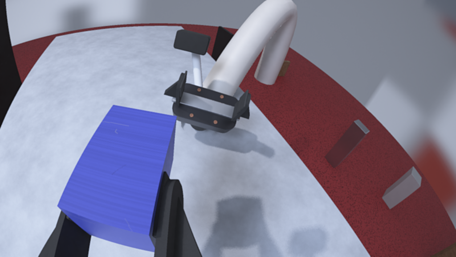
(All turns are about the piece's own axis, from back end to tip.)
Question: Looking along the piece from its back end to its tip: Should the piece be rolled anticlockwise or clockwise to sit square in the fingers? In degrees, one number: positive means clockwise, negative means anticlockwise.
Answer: -15
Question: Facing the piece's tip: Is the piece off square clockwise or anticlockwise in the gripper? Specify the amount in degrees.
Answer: Anticlockwise, 15°
